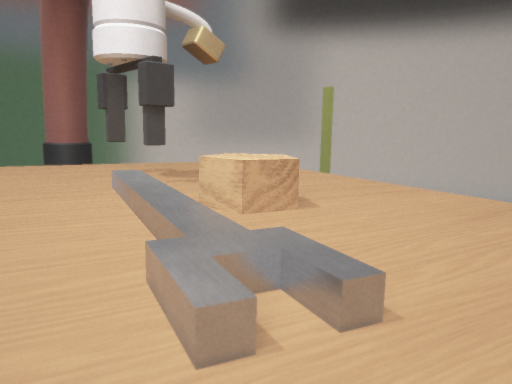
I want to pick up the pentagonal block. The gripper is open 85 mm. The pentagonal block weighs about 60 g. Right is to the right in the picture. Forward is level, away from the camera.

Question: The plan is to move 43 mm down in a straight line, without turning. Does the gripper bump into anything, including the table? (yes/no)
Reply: yes
